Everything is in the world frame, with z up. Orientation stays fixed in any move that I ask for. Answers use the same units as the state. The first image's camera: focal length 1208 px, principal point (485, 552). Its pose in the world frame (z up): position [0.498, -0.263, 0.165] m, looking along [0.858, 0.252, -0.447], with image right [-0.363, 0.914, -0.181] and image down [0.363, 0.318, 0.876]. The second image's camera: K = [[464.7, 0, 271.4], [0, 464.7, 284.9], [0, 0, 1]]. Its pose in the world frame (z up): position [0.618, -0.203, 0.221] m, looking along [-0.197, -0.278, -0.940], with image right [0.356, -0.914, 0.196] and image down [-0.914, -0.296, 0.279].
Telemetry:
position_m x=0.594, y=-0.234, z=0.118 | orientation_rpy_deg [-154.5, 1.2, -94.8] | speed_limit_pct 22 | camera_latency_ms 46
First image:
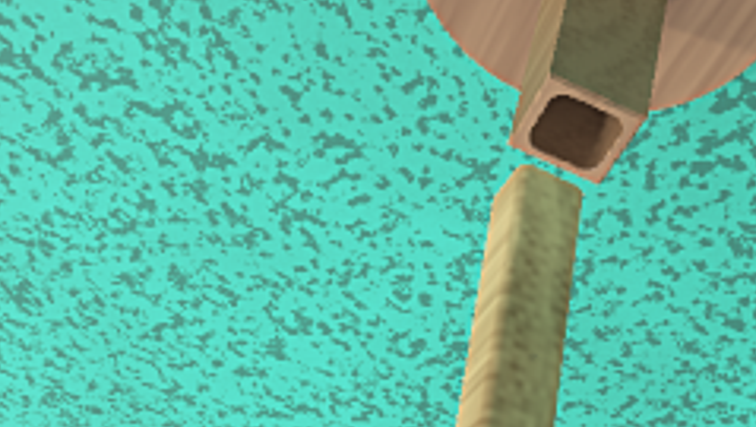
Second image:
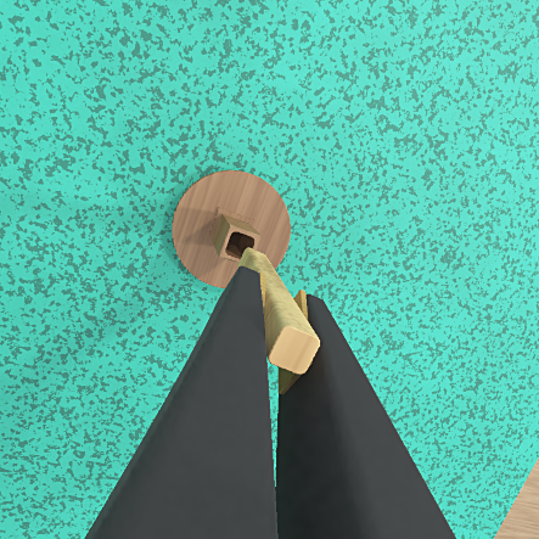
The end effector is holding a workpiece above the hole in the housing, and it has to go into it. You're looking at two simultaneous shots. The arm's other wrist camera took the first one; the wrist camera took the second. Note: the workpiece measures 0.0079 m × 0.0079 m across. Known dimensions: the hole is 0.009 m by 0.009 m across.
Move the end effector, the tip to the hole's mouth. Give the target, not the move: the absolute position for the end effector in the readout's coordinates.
x=0.596, y=-0.231, z=0.105
